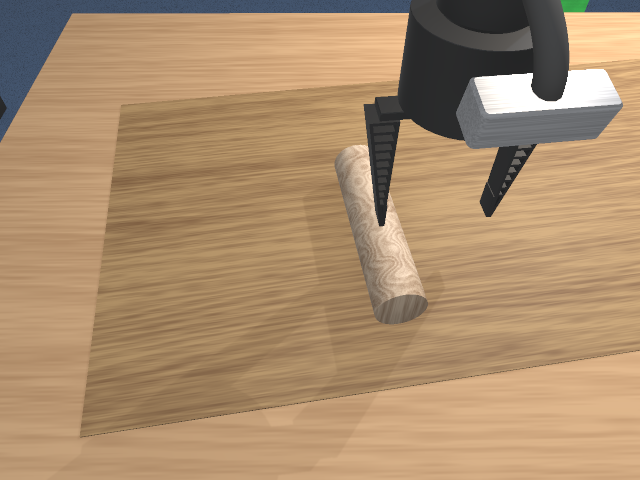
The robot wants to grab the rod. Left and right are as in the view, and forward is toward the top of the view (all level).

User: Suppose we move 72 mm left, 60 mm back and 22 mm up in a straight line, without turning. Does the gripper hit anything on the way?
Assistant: No
